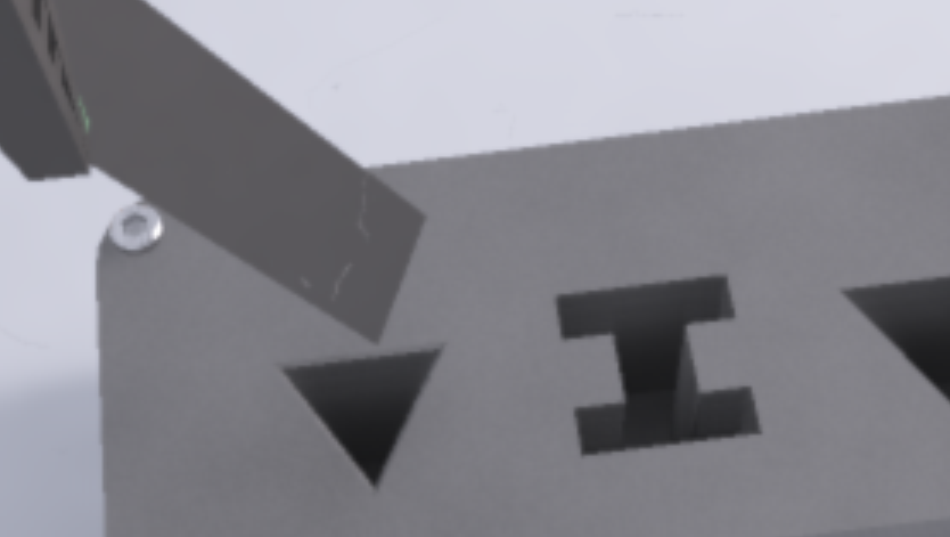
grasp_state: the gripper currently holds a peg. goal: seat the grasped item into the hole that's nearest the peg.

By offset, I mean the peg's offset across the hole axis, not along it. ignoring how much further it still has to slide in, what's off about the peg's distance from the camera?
it's too far
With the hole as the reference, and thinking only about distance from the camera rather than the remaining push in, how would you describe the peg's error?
Further from the camera than the target
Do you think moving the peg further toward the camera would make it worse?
No
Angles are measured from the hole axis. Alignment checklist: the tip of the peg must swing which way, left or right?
left
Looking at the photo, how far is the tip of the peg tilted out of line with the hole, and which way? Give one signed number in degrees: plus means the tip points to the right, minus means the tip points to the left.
26°
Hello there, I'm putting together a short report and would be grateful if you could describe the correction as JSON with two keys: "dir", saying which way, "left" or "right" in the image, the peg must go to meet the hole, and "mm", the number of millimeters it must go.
{"dir": "left", "mm": 3}
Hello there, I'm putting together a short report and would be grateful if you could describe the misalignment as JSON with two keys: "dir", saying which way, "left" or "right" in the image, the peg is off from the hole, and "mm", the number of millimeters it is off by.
{"dir": "right", "mm": 3}
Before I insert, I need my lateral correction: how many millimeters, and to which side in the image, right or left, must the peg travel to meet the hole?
3 mm, left
